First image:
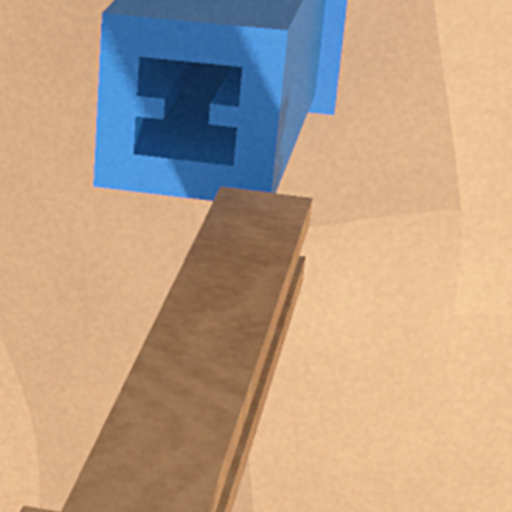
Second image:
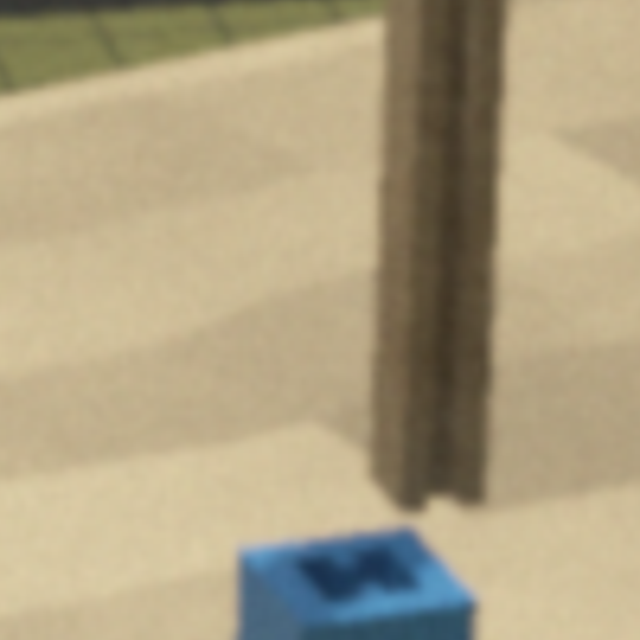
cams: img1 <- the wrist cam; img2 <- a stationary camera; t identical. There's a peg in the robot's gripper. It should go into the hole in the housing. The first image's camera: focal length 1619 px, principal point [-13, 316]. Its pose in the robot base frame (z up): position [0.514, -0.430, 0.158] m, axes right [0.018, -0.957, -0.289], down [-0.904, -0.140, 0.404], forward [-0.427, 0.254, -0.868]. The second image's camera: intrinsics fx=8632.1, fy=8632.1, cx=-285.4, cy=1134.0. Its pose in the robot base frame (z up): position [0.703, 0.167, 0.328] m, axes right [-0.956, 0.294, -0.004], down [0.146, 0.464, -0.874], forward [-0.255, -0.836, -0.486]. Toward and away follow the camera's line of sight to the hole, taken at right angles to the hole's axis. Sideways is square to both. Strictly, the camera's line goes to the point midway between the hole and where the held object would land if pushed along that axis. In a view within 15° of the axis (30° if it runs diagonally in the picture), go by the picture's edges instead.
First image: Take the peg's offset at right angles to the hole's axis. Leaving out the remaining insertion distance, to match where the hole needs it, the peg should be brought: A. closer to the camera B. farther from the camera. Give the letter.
A

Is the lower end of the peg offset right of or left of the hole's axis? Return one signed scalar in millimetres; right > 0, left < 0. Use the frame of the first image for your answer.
10

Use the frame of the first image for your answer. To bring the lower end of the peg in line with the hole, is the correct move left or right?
left

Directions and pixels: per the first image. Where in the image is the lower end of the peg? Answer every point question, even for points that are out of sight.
[262, 233]

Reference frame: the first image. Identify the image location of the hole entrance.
[186, 111]

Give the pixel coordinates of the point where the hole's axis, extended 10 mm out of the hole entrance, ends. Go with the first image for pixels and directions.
[162, 150]

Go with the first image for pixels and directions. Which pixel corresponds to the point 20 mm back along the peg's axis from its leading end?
[221, 336]

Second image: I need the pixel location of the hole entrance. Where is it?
[357, 574]

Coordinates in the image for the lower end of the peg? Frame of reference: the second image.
[426, 494]

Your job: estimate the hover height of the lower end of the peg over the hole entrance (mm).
3

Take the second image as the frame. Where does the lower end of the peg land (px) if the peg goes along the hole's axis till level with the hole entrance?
[425, 523]

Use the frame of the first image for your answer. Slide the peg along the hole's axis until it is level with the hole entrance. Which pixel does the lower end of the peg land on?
[266, 221]

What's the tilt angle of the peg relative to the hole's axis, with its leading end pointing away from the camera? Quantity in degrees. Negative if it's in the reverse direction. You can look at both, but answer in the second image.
0
